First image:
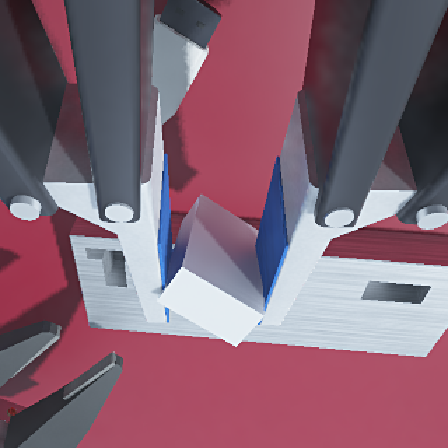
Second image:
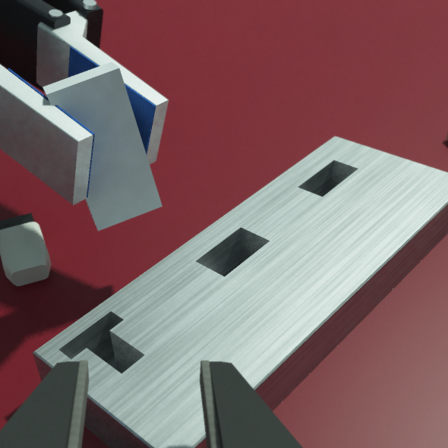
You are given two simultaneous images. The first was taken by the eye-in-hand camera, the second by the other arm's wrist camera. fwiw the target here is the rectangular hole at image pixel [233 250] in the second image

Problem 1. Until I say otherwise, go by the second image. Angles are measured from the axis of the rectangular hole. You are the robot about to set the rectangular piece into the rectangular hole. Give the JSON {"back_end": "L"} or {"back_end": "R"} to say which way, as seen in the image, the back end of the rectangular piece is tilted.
{"back_end": "L"}
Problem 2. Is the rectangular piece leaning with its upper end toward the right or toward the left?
Its upper end is leaning toward the left.
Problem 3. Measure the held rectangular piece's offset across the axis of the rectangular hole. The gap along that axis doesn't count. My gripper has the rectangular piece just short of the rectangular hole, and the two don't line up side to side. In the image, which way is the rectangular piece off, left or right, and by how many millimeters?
Left, 33.2 mm
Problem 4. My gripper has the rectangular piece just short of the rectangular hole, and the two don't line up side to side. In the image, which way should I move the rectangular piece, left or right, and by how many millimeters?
Right, 33.2 mm
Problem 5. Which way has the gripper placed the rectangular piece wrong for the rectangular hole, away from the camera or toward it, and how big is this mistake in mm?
Away from the camera, 12.6 mm.
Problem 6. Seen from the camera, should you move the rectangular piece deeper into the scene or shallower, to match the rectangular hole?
Shallower
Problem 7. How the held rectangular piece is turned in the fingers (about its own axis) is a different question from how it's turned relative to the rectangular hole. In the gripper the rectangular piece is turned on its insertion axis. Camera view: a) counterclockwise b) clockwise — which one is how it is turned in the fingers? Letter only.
b
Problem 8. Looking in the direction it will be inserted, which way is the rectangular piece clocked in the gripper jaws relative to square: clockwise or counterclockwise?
Clockwise
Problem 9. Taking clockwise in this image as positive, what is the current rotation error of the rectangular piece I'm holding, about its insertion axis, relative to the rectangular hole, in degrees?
+29°
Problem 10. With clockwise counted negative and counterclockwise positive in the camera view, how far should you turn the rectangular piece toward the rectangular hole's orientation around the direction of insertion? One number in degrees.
+29°
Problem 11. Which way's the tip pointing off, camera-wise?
Toward the camera.
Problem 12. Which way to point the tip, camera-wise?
Away from the camera.
